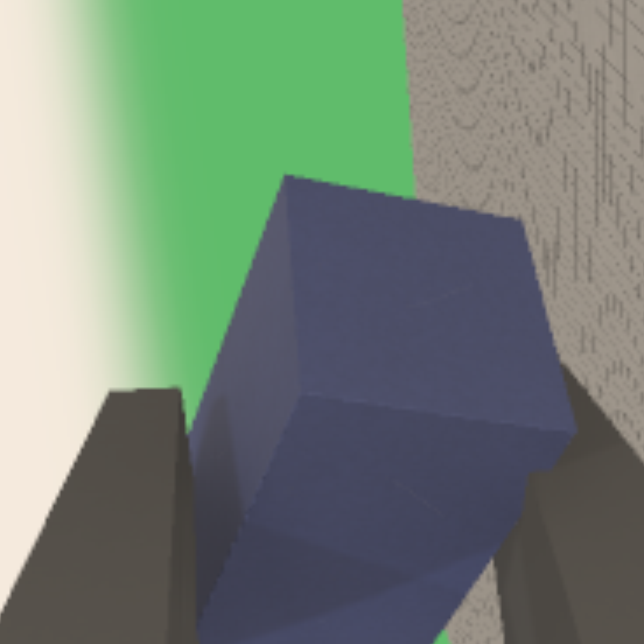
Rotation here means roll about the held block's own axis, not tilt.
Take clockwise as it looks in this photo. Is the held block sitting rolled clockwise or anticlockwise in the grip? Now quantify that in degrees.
18.3° clockwise
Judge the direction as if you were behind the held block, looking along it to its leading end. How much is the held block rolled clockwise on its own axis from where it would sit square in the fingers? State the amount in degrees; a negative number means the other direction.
18.3
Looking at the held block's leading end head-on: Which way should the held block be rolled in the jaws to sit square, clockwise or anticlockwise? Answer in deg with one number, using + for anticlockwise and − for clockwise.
-18.3
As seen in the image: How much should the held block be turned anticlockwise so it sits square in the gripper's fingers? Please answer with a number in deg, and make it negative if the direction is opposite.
18.3
